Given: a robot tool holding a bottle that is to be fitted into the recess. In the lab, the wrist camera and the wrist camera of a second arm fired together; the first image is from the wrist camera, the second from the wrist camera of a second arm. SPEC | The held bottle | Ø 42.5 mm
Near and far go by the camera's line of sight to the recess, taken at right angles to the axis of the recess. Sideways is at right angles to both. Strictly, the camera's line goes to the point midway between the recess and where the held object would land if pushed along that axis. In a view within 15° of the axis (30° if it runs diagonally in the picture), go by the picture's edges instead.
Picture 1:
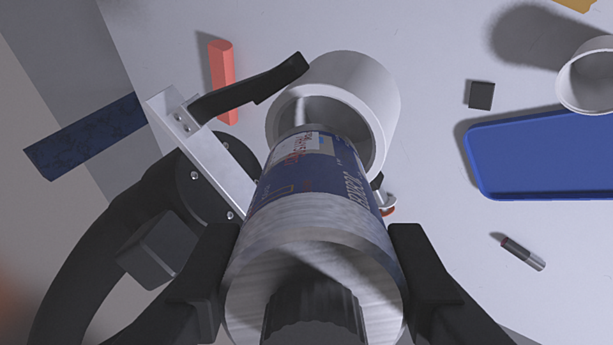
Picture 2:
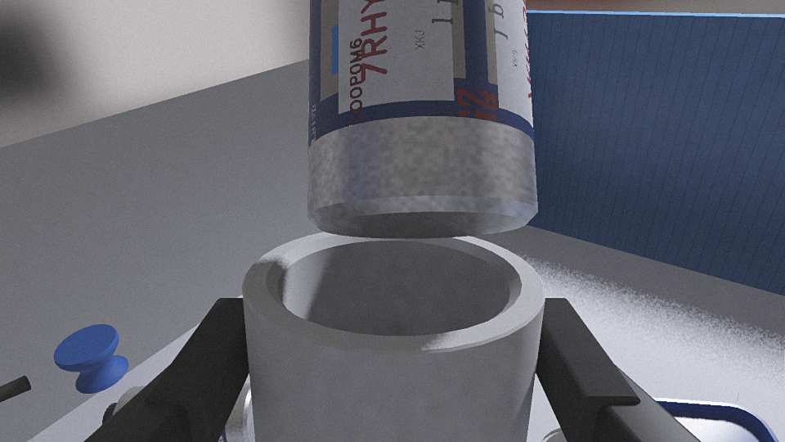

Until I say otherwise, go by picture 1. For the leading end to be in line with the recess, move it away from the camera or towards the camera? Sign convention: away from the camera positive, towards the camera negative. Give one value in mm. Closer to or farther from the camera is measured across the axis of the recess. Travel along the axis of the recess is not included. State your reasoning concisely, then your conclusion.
Picture 1: leading end at (313, 167), recess at (322, 143)
Picture 2: leading end at (421, 228), recess at (394, 269)
Let g be the gap along the axis, d the offset away from picture 1's camera, and s the offset to the right in picture 1
s ≈ 2.1 mm
In picture 1 it looks 11.5 mm out along the axis: 0.6 g + 0.8 d - 0.01 s = 11.5
In picture 2 it looks 7.9 mm out along the axis: 0.92 g - 0.35 d + 0.19 s = 7.9
Solving: g = 10.6 mm, d = 6.4 mm
So: -6.4
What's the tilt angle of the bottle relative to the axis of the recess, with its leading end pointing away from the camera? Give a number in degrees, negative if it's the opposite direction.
24
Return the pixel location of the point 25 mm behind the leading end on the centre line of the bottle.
(313, 189)
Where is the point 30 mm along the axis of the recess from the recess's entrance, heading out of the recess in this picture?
(299, 181)
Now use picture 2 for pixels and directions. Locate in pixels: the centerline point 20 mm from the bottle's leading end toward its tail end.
(418, 126)
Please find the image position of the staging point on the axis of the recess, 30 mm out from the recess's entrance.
(397, 120)
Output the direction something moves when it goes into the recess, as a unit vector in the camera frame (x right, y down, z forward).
[-0.02, 0.96, 0.29]
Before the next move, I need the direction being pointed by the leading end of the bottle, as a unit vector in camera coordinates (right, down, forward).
[0.01, 0.99, -0.14]
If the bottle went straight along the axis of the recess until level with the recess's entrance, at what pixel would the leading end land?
(419, 279)
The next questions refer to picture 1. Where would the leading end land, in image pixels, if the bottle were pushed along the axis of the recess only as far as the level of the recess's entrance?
(320, 155)
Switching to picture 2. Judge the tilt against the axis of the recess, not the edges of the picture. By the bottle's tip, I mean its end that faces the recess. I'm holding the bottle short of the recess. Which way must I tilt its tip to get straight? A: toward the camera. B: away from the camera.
B
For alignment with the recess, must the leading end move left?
Yes
